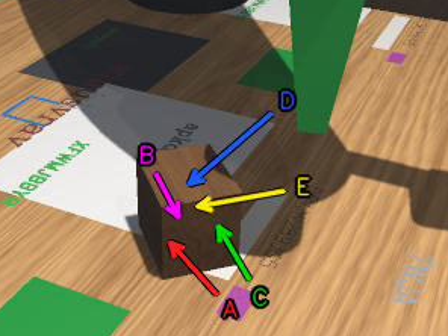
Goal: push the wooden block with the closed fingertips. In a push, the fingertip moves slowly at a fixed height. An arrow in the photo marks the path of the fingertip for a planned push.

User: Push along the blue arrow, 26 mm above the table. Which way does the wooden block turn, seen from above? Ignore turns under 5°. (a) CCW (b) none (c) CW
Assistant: a
